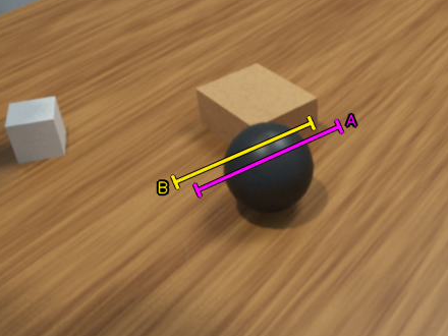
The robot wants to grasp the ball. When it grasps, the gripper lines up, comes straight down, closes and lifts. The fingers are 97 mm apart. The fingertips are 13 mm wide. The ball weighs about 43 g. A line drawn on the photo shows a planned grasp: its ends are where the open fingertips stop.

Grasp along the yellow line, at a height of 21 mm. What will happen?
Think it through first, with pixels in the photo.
Open fingertips: (175, 182) and (311, 122)
Way in: clear.
The fingers overlap it by 21 mm from their tips.
They meet a corner or a slope.
That's too steep for friction to hold.
Answer: It slips out as the fingers close.
